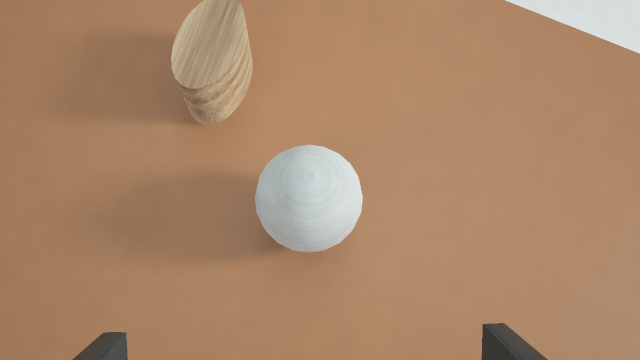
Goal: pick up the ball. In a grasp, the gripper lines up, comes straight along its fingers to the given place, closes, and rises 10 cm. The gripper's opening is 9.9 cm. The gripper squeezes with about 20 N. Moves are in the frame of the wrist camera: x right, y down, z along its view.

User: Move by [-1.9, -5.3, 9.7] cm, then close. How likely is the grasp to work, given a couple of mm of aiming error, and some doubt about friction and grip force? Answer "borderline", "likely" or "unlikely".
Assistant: borderline

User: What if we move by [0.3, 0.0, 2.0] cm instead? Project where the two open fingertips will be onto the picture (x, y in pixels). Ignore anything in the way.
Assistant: [163, 329] and [466, 322]

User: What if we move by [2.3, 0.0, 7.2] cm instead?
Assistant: [251, 288] and [472, 284]

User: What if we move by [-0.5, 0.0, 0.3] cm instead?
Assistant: [116, 349] and [461, 341]
